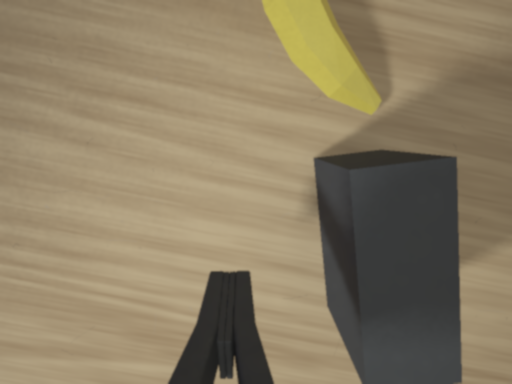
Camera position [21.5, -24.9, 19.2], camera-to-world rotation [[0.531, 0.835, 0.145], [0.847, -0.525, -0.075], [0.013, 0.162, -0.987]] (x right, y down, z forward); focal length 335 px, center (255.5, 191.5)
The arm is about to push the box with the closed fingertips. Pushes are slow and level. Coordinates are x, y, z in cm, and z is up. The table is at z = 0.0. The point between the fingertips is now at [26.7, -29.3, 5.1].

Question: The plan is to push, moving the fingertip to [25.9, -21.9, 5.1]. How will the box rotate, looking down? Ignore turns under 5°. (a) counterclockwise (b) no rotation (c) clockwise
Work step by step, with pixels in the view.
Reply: The push goes from [230, 287] to [364, 186].
In the view, it goes mostly right.
The center of mass is at [375, 251]. Projected to the push's height, it's at [387, 262].
The push's line passes above the center of mass.
Pushing right, above the center of mass, turns it clockwise.
Answer: c
